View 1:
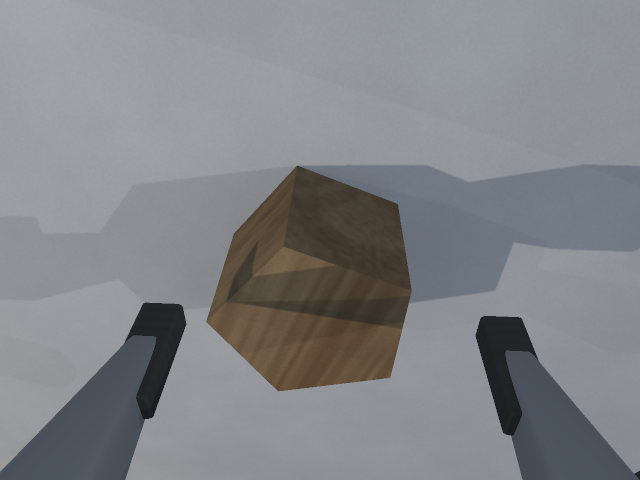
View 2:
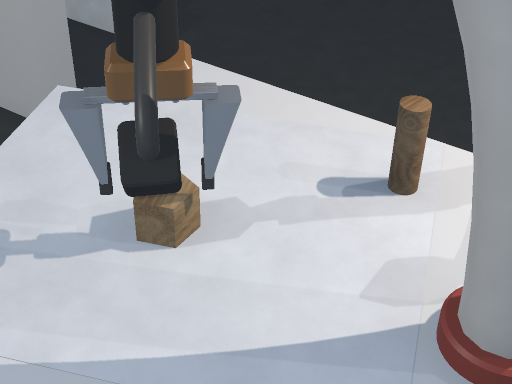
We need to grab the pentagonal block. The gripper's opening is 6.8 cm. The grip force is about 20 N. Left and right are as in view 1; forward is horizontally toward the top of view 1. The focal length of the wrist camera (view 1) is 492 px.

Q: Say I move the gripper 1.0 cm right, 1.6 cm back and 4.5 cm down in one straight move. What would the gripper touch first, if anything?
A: The pentagonal block
